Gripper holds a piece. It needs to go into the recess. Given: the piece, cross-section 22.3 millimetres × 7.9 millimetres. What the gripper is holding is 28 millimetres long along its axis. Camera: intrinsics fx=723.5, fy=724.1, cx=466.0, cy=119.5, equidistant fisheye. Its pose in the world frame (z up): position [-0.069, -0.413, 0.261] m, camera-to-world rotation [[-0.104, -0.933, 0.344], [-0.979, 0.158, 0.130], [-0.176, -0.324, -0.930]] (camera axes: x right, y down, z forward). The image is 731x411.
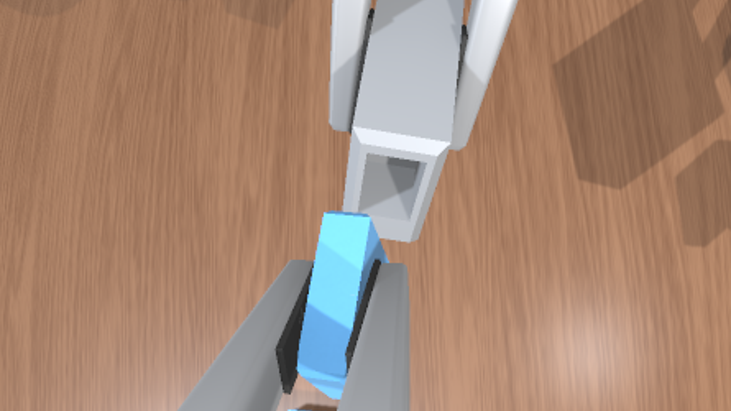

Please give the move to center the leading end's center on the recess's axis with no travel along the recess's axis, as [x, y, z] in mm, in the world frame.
[-4.7, 2.1, -16.8]

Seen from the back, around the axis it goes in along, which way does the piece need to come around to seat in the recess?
Clockwise

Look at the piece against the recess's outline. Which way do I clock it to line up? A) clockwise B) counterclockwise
A

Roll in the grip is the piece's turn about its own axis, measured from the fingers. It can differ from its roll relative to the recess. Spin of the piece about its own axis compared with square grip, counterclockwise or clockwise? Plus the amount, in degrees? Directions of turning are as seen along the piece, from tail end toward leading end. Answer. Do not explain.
0°
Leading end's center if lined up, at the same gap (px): (378, 274)

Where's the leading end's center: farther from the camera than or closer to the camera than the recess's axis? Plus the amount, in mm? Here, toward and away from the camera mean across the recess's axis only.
Closer, 17 mm

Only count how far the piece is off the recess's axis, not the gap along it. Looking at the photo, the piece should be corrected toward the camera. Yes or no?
No
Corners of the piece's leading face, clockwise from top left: (332, 210), (366, 213), (384, 257), (354, 254)
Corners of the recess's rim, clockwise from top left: (366, 152), (427, 162), (409, 221), (357, 212)

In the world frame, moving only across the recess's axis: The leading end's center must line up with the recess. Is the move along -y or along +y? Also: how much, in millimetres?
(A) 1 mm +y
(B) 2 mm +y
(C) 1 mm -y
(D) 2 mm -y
B

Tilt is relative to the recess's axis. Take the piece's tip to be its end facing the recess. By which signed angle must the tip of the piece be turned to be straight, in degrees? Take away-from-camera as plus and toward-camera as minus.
+4°

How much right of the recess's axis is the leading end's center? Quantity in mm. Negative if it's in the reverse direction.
-4
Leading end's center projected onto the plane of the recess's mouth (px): (374, 143)

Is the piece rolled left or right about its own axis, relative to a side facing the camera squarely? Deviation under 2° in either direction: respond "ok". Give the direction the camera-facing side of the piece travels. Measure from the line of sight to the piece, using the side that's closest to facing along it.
Left
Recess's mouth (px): (389, 189)
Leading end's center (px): (360, 235)
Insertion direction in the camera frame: [0.06, -0.82, 0.57]
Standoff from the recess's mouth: 19 mm

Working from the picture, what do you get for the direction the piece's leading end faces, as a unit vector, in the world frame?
[0.96, -0.17, -0.21]
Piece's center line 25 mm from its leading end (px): (337, 373)
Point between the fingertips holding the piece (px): (350, 278)

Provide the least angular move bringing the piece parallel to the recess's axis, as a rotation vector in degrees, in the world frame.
[1, 4, 3]
